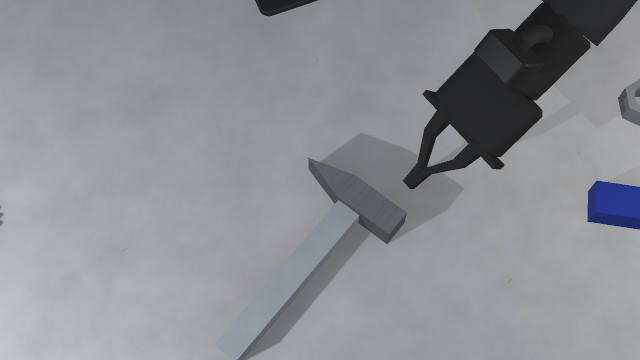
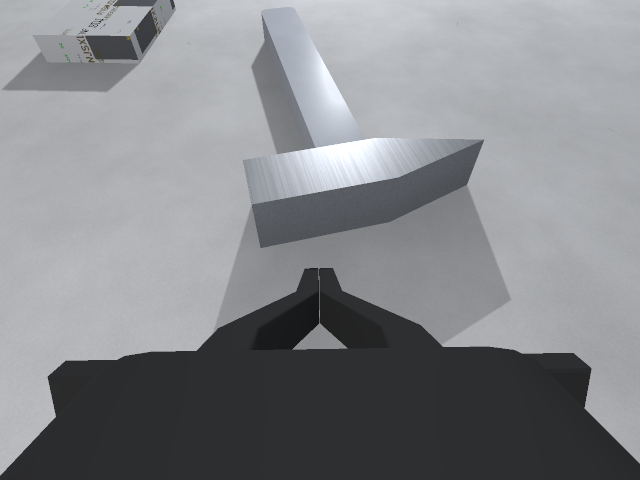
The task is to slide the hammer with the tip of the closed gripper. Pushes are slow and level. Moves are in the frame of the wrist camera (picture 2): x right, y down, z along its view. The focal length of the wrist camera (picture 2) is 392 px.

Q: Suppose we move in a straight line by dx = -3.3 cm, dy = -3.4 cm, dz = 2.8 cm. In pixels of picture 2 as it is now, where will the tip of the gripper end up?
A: (242, 197)

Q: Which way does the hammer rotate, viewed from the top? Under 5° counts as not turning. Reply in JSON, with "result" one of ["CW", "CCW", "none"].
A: {"result": "CW"}
